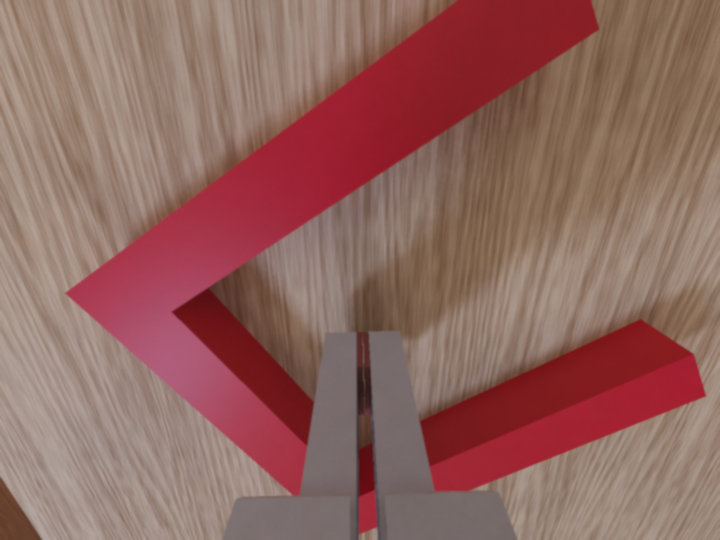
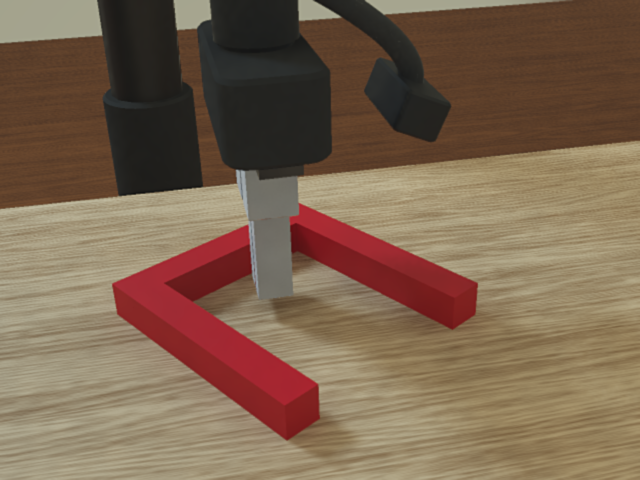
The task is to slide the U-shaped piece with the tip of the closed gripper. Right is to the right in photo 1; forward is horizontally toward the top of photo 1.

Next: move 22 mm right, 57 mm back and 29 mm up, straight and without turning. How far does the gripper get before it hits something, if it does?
All the way
